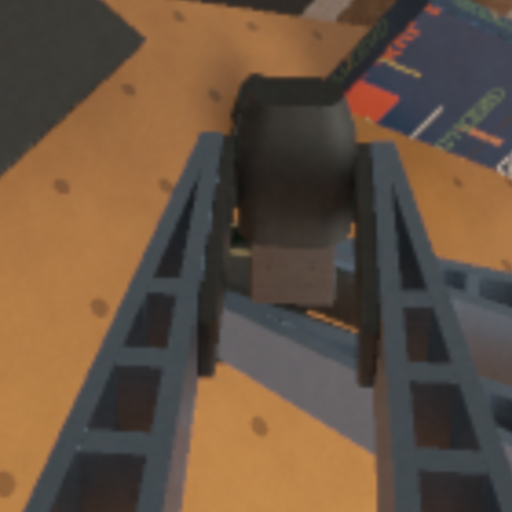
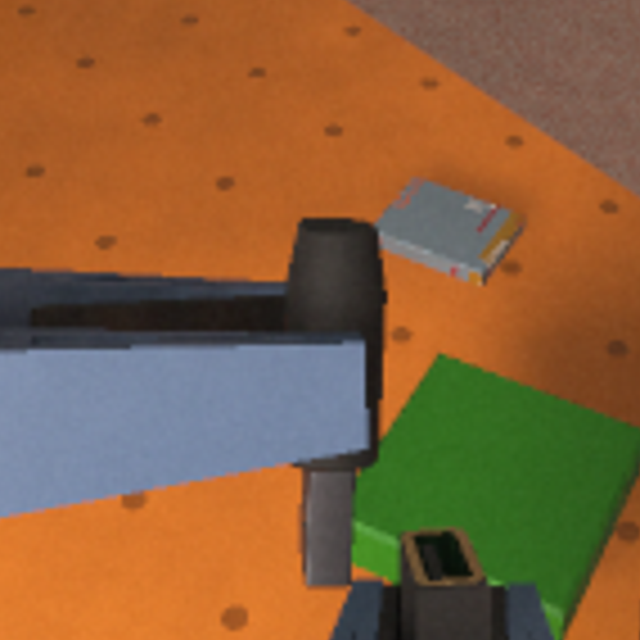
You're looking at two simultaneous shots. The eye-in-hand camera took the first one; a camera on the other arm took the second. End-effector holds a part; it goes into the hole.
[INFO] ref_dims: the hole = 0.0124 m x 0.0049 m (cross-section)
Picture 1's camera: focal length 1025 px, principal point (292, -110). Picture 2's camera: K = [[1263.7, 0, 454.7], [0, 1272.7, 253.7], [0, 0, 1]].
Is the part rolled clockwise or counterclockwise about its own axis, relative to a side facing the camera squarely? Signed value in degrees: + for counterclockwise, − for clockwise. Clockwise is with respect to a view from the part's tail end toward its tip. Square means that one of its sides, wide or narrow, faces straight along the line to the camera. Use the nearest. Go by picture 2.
4.4

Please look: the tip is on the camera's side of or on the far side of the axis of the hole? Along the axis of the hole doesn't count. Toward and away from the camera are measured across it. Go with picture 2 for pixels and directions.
Camera's side

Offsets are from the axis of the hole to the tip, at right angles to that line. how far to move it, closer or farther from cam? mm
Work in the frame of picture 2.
farther, 6.2 mm

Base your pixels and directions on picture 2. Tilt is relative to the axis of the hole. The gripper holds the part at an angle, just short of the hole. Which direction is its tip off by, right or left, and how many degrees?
Left, 4.1 degrees

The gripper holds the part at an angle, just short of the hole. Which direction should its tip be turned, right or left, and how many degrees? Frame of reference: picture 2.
Right, 4.1 degrees
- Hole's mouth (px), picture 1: (263, 239)
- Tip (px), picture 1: (292, 294)
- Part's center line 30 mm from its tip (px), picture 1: (297, 119)
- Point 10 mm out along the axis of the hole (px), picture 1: (264, 190)
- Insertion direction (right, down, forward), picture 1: [-0.04, 0.90, 0.43]
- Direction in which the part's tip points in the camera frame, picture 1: [-0.02, 0.93, 0.36]
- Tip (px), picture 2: (324, 564)
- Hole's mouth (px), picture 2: (441, 555)
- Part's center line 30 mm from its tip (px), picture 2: (336, 270)
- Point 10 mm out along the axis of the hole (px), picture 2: (440, 465)
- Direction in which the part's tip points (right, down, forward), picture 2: [-0.05, 0.99, 0.14]
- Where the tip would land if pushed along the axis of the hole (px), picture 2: (324, 585)
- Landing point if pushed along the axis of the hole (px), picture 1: (291, 305)

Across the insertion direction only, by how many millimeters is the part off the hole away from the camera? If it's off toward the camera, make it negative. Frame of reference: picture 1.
-12.9 mm
